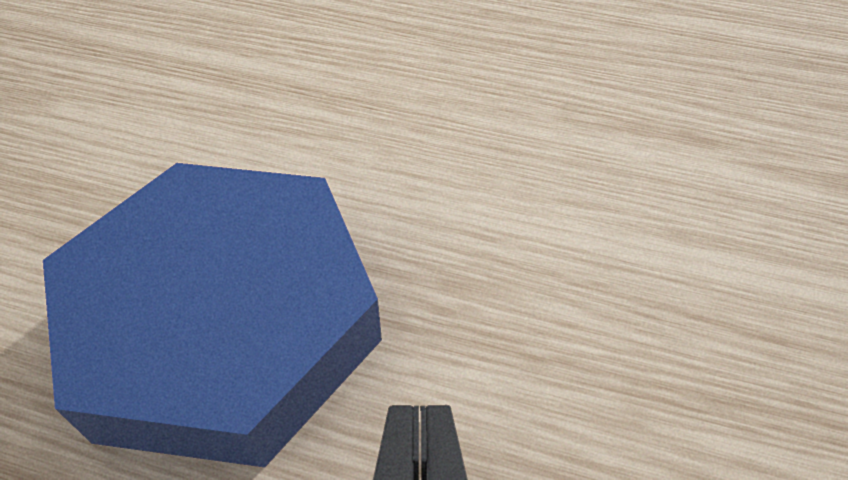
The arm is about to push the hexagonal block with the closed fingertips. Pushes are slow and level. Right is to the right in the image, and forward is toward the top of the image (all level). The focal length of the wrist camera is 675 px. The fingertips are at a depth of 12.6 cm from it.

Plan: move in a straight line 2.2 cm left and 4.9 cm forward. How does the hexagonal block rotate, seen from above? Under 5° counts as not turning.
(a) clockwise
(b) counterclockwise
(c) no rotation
b
